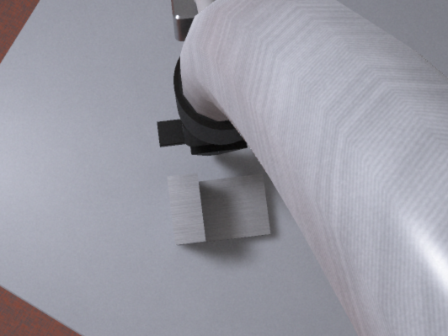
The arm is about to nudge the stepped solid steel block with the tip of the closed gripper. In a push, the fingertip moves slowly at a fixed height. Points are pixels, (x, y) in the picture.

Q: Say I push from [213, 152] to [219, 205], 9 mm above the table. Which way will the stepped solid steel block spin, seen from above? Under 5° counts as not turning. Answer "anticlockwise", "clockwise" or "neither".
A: clockwise
